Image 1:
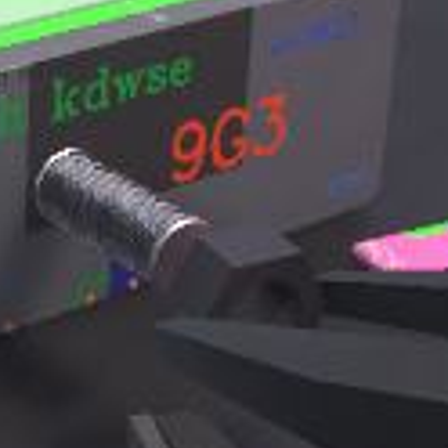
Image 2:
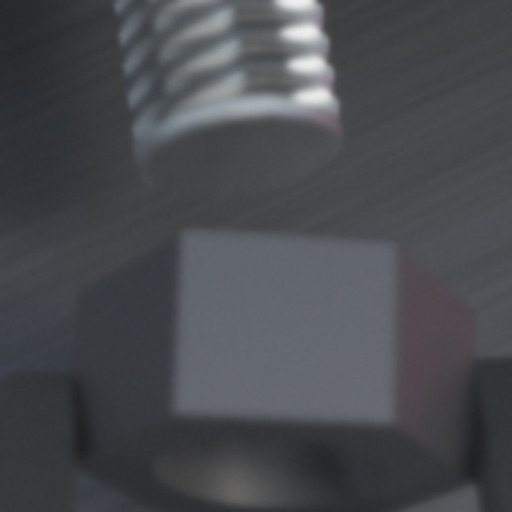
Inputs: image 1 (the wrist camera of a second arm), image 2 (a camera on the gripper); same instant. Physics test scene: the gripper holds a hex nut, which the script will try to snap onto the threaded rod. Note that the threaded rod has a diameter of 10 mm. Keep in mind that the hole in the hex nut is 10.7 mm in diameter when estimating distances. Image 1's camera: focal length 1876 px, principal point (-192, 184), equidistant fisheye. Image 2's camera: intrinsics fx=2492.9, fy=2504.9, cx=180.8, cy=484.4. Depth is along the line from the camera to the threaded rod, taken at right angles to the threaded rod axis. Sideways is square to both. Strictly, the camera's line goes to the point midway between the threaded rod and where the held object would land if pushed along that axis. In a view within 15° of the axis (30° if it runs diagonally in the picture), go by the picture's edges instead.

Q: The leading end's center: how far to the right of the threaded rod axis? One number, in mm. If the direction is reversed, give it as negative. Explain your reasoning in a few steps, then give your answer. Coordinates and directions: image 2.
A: Leading end at (277, 297), threaded rod at (241, 157)
Gap along the axis ≈ 6.5 mm
Pushed straight on, it lands at (256, 168)
Its miss has a component of 13.4 px right
Scale that way ≈ 21.45 px/mm
Offset = 13.4 / 21.45 = 0.6 mm
Answer: +0.6

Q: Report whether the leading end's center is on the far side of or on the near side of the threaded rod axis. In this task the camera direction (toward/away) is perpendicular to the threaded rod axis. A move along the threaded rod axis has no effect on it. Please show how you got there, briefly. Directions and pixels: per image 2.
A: Image 2: leading end at (277, 297), threaded rod at (241, 157)
Image 1: leading end at (224, 288), threaded rod at (184, 256)
Let g be the gap along the axis, d the offset away from image 2's camera, and s the offset to the right in image 2
s ≈ 0.6 mm
In image 2 it looks 6.6 mm out along the axis: 0.92 g + 0.4 d = 6.6
In image 1 it looks 0.7 mm across the axis (down is positive): 0.71 d - 0.7 s = 0.7
Solving: g = 6.5 mm, d = 1.6 mm
Answer: Far side
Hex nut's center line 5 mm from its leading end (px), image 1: (246, 307)
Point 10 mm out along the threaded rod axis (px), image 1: (240, 291)
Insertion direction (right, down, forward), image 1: [-0.51, -0.37, 0.78]
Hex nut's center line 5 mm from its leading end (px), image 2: (274, 400)
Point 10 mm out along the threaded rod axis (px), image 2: (273, 360)
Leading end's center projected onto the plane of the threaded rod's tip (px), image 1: (188, 266)

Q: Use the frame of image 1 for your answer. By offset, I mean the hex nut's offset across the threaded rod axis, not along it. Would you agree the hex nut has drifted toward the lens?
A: No

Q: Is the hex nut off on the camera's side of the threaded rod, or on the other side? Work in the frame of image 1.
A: the other side
